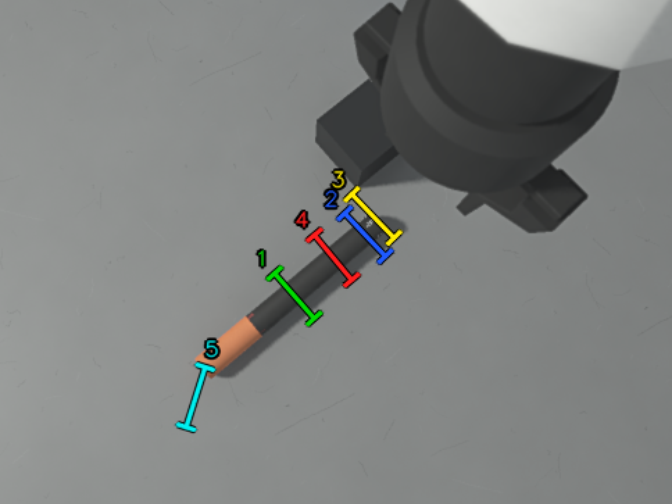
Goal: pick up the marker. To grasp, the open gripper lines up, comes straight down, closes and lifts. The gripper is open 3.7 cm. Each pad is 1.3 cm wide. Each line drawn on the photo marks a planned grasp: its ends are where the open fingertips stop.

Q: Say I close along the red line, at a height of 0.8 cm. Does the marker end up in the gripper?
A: Yes
